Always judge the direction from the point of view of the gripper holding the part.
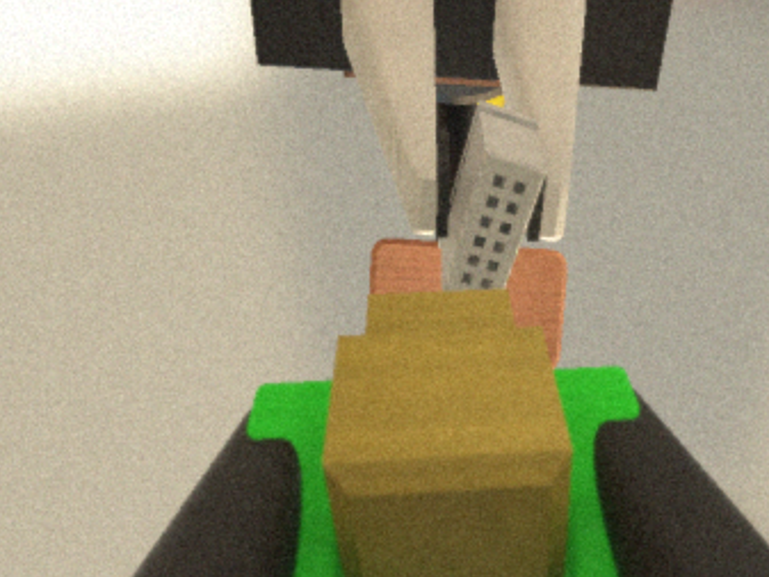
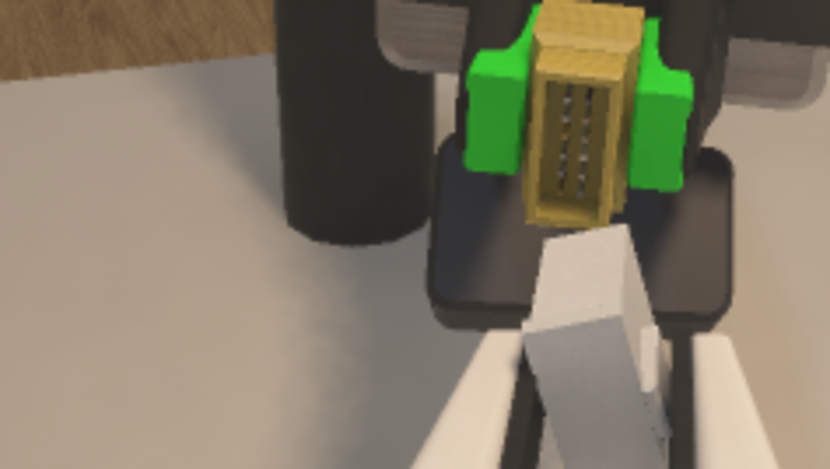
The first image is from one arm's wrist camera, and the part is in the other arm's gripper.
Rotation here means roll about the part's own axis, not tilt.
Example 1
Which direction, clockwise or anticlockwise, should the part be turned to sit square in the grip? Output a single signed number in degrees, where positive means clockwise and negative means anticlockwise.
14
